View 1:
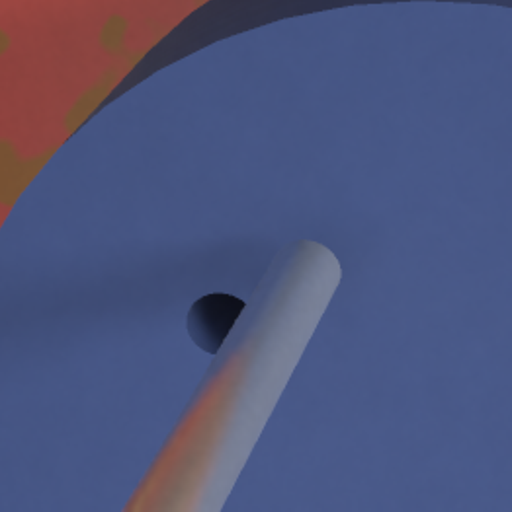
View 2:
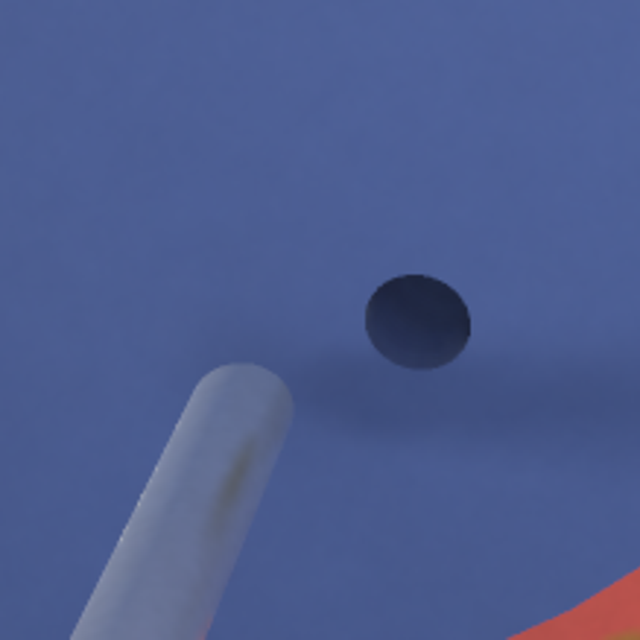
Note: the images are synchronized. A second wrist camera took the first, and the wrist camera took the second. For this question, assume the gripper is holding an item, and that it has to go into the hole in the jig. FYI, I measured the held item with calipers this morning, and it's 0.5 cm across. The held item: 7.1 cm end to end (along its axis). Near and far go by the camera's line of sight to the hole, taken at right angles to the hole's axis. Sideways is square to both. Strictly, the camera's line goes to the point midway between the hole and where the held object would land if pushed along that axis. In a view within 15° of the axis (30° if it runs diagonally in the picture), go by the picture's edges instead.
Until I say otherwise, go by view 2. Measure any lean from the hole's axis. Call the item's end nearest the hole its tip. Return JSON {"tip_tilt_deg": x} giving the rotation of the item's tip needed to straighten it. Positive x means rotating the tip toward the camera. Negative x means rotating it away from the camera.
{"tip_tilt_deg": 6}
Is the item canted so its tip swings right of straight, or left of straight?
Left
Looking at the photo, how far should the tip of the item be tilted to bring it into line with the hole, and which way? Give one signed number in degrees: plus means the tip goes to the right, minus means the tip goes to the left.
4°
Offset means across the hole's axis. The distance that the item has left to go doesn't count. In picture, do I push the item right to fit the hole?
Yes
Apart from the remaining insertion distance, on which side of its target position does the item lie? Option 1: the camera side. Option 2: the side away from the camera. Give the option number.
2
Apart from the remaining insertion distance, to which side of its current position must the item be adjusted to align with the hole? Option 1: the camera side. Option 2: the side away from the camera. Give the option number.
1
